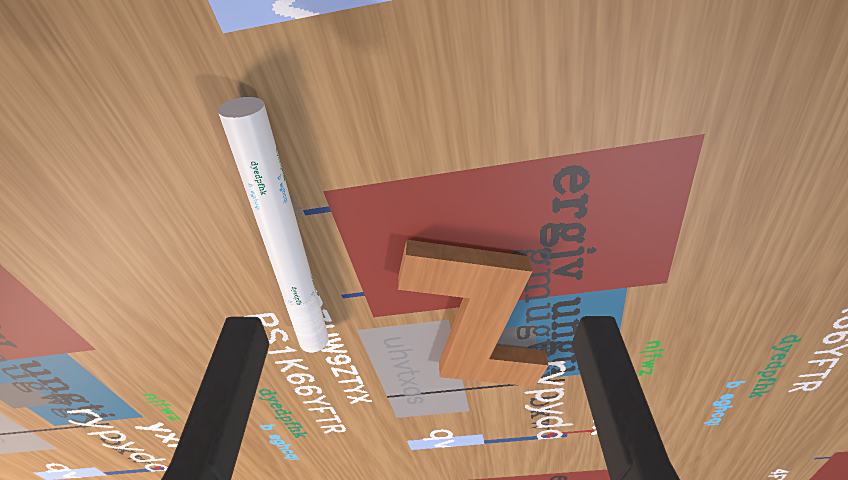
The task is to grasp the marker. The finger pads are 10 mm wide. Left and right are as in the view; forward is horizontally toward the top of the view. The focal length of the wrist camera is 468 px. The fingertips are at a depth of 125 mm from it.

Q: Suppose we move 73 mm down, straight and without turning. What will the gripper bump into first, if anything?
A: Nothing
